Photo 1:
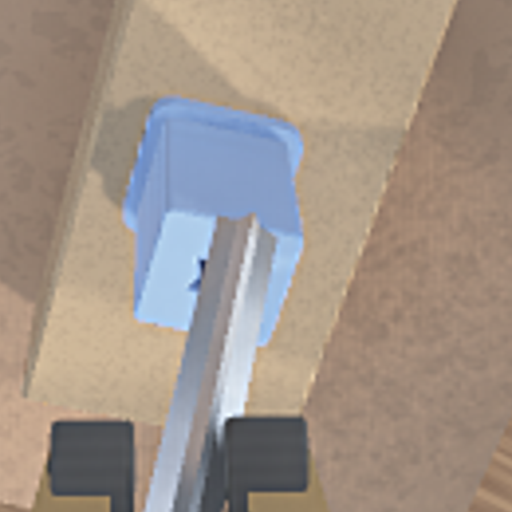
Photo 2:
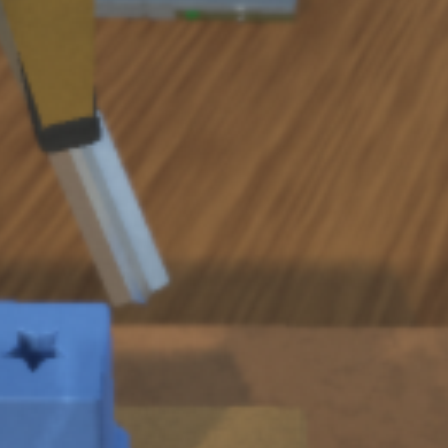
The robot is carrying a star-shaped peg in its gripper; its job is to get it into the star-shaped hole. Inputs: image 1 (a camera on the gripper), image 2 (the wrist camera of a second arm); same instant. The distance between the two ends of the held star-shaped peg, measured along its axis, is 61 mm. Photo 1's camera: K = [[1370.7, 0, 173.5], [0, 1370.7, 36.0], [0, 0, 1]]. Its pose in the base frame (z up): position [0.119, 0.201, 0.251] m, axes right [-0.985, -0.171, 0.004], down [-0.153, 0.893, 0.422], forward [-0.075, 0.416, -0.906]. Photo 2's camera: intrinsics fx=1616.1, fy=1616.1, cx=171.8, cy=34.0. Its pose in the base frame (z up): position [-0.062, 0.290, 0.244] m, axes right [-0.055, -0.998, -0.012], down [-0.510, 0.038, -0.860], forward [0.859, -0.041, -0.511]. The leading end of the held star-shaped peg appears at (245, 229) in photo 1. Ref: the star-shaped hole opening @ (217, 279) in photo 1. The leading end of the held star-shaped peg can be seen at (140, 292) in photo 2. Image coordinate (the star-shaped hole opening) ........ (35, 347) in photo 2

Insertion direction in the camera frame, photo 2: [0.01, 0.86, 0.51]
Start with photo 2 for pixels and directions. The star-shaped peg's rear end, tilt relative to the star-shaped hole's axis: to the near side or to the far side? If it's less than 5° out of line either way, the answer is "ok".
Far side
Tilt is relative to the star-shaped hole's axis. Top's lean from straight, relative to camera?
10° away from the camera.
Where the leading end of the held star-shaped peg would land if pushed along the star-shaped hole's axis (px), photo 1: (241, 190)
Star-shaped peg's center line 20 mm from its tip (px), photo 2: (83, 157)
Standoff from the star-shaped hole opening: 8.8 mm
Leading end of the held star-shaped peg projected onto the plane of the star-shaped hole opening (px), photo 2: (142, 345)
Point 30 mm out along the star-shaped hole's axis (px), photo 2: (21, 155)
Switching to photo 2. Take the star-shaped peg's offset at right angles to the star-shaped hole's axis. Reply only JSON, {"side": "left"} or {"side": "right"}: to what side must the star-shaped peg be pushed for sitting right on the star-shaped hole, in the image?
{"side": "left"}
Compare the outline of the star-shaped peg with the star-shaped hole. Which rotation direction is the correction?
Clockwise
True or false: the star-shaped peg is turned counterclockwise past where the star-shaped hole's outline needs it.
True
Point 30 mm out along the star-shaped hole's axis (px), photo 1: (226, 440)
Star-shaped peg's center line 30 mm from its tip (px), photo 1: (195, 450)
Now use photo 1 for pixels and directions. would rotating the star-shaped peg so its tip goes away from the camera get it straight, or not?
yes
